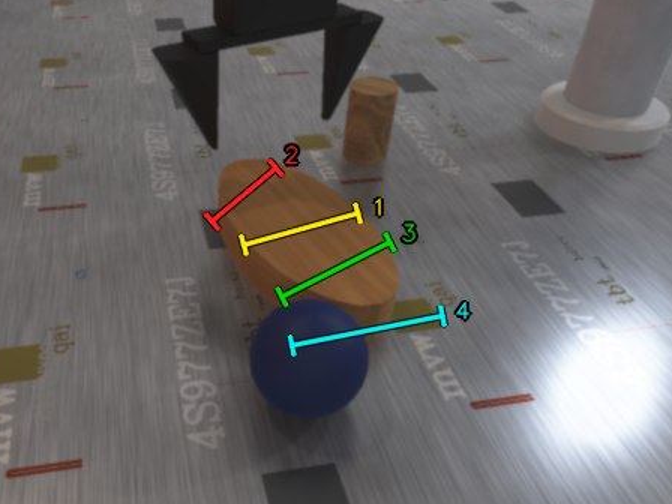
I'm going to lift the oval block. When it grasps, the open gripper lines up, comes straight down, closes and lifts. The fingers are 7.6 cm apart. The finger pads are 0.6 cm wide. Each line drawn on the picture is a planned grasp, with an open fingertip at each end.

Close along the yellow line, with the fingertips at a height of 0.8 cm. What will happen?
A finger hits the oval block on the way in.
